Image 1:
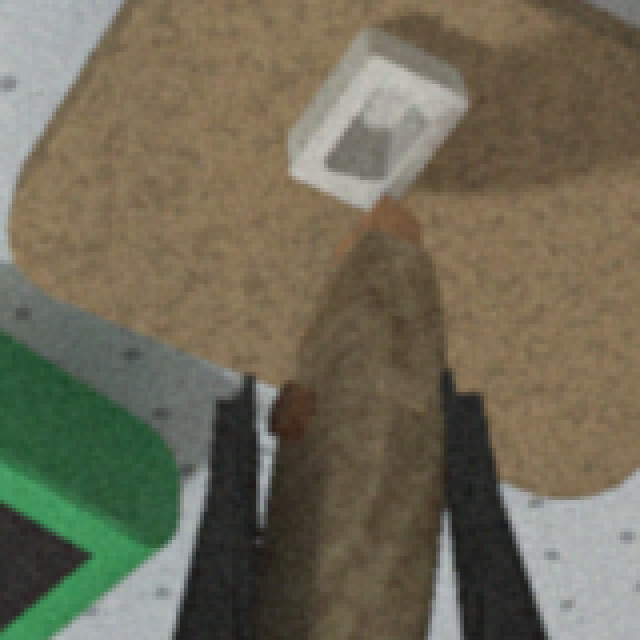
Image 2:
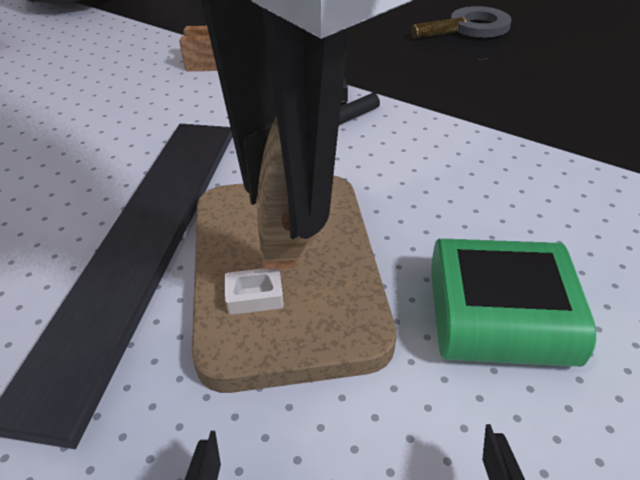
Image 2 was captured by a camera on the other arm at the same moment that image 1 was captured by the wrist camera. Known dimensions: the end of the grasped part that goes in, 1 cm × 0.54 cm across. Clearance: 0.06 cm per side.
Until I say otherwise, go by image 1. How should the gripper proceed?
Swing the grasped part's rear end 11 degrees right and 3 degrees closer to the camera, pivoting on its leading end. Turn it 2 degrees clockwise, as seen from its rear end. Move the grasped part 1 mm right and 9 mm closer to the camera. Then slide it straight in.

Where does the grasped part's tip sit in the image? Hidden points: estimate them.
[381, 234]

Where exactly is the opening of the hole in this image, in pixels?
[378, 138]

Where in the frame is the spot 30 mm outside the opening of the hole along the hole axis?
[420, 372]

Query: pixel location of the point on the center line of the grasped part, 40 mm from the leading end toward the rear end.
[339, 629]

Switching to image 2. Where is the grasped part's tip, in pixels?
[278, 261]

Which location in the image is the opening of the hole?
[253, 284]

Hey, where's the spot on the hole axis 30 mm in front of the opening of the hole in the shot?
[240, 202]

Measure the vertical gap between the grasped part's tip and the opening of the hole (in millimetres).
3 mm

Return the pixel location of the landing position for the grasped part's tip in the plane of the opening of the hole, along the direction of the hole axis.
[279, 268]

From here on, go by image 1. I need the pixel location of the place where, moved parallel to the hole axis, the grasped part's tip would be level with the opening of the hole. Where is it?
[378, 214]

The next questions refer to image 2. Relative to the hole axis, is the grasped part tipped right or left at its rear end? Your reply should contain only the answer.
Right

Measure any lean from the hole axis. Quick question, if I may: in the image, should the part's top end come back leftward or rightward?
It should come back 9° leftward.

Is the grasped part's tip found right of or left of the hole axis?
Right
